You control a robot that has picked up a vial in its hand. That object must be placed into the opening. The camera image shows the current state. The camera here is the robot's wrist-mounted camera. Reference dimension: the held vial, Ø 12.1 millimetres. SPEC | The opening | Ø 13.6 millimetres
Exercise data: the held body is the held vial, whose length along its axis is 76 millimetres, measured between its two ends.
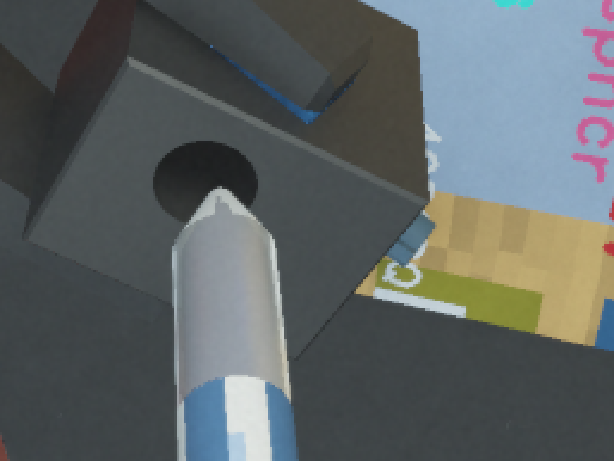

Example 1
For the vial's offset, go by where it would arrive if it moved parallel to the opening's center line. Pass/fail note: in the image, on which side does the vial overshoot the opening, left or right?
Right
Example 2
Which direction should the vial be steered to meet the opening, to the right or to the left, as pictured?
It should be steered to the left.
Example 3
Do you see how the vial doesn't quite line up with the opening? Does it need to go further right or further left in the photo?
It needs to go further left.
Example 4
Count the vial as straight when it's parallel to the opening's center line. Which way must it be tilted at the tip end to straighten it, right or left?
right
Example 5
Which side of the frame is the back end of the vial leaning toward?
Right
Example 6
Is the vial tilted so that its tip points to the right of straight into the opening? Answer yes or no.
no
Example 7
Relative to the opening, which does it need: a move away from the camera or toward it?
away
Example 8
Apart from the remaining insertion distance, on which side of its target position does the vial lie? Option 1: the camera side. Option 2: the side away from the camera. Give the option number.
1
